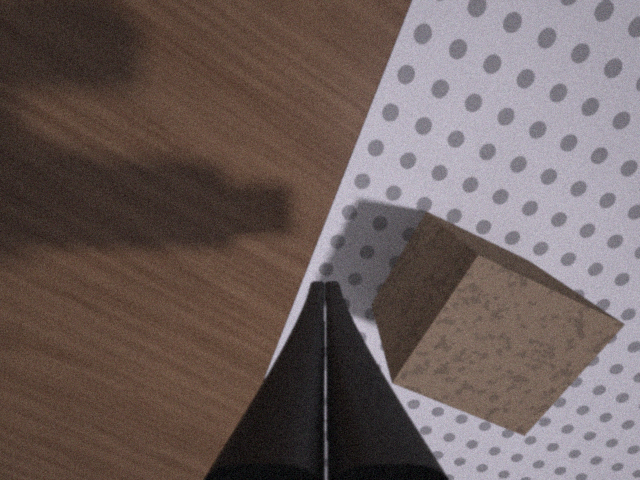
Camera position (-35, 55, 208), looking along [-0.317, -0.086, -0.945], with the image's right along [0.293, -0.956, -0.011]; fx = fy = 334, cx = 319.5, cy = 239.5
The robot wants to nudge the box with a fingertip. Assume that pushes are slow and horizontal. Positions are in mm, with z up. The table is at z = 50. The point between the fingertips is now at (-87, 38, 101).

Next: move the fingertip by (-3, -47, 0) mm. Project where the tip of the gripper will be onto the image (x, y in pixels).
(443, 326)

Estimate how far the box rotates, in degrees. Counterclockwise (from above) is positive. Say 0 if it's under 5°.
0
